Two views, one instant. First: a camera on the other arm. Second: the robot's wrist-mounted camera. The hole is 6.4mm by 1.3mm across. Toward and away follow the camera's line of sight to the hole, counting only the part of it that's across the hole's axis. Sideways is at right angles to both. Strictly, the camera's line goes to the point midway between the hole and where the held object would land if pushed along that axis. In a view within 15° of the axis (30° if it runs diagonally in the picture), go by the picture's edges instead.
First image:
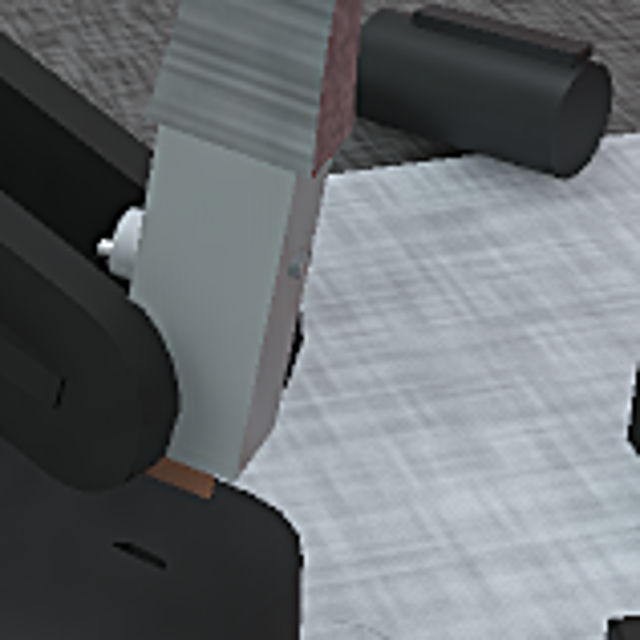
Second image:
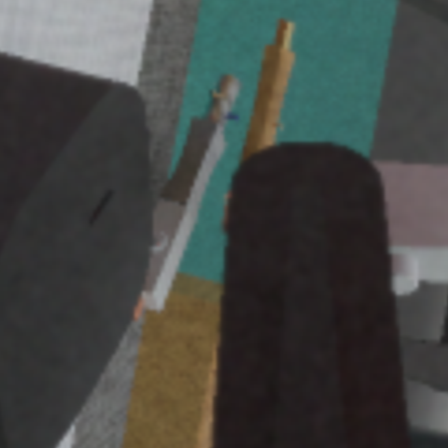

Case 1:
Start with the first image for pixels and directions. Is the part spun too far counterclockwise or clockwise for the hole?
Counterclockwise
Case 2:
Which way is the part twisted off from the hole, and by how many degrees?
Counterclockwise, 18°
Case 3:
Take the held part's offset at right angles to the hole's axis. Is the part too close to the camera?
Yes.
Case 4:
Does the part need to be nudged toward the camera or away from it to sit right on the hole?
Away from it
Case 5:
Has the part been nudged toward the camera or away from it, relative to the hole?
Toward it
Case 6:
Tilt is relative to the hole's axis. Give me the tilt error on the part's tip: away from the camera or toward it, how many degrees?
Away from the camera, 7°
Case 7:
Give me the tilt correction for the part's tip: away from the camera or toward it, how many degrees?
Toward the camera, 7°
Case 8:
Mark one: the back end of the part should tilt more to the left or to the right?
left
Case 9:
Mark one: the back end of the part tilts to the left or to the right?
right
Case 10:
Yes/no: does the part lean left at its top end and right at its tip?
no
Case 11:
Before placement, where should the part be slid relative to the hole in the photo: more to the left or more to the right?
It should be slid more to the left.
